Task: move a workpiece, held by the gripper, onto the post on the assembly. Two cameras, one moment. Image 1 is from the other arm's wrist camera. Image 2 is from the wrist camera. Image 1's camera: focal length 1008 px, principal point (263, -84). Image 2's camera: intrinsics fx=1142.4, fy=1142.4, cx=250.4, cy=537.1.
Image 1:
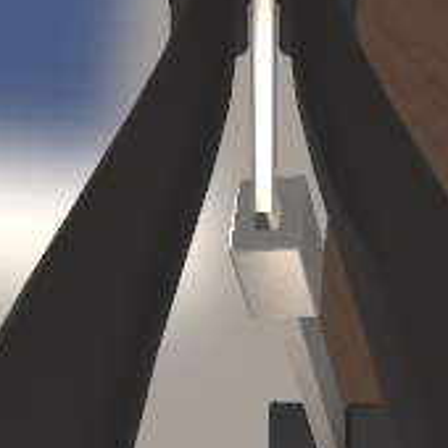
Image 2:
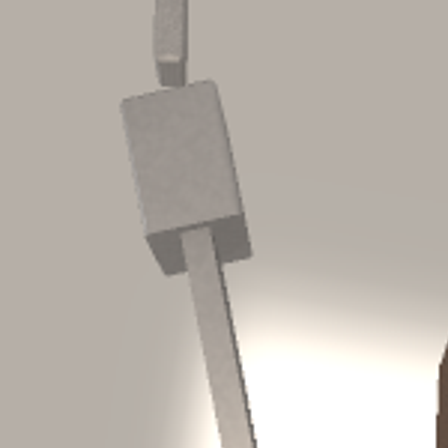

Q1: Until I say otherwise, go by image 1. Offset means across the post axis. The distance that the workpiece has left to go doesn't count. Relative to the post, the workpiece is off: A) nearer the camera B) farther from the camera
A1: B
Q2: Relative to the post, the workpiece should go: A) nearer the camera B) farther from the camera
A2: A
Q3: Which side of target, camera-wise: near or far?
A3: Far.
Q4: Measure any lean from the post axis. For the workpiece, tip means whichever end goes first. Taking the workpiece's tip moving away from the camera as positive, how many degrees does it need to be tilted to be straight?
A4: 2°
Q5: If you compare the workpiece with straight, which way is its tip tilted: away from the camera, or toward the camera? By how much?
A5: Toward the camera, 2 degrees
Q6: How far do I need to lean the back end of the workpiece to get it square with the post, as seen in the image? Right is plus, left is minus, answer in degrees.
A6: -11°
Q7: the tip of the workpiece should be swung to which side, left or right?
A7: right
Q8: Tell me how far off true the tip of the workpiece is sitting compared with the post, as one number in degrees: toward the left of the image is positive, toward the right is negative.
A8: 11°
